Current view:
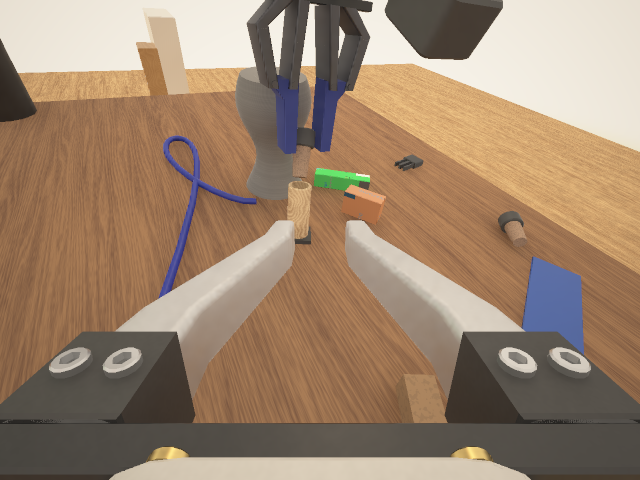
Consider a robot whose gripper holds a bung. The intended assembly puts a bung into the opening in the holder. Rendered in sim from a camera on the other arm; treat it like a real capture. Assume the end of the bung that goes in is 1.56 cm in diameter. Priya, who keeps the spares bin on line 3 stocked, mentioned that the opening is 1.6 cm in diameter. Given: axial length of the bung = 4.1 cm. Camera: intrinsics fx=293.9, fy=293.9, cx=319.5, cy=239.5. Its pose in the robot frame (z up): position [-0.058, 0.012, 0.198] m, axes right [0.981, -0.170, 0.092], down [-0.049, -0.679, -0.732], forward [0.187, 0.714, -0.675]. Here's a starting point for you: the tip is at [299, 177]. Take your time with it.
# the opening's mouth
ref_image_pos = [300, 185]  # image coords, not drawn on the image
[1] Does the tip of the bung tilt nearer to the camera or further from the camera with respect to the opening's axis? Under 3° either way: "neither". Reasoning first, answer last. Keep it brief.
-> If it were straight, the bung would be seen about 68° from end-on
It's seen about 95° from end-on
Its back end leans 95 - 68 = 27° further from the camera, so its tip points nearer to the camera
Answer: Nearer
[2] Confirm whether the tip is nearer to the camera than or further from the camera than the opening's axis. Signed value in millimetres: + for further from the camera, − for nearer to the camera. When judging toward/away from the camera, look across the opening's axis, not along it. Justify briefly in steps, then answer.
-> Tip at [299, 177], opening at [300, 185]
Gap along the axis ≈ 6.9 mm
Pushed straight in, it lands at [299, 184]
Its miss has a component of 0.9 px further from the camera
Scale that way ≈ 0.45 px/mm
Offset = 0.9 / 0.45 = 2.0 mm
Answer: +2.0
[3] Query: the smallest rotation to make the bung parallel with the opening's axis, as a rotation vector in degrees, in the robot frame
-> [27, -6, 0]
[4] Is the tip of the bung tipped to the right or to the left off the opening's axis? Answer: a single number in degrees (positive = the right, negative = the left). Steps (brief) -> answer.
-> Tip at [299, 177]
30 mm back along its center line: [302, 142]
If it were straight, that would be at [301, 143]
The difference has a component of 1.0 px to the right
At about 1.16 px/mm, that's 1.0 / 1.16 = 0.9 mm
Its back end leans asin(0.9 / 30) = 2° that way, so its tip points to the left
Answer: -2
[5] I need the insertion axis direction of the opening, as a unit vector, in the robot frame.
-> [-0.02, -0.15, -0.99]
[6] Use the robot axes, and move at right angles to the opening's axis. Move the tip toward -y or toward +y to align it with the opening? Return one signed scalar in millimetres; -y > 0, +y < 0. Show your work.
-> Move to the right ≈ 0.6 mm, along [0.99, -0.15, 0.00]
Move further from the camera ≈ -2.0 mm, along [0.15, 0.98, -0.15]
y: 0.6 × -0.15 + -2.0 × 0.98 = -2.0 mm
Answer: +2.0
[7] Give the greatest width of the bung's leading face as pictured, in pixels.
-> 14 px
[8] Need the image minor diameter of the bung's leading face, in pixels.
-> 1 px
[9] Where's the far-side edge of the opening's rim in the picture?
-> [300, 181]
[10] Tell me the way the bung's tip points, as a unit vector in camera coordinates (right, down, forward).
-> [-0.09, 0.99, 0.11]
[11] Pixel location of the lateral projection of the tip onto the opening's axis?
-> [300, 178]
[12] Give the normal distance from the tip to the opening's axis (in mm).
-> 2.0 mm
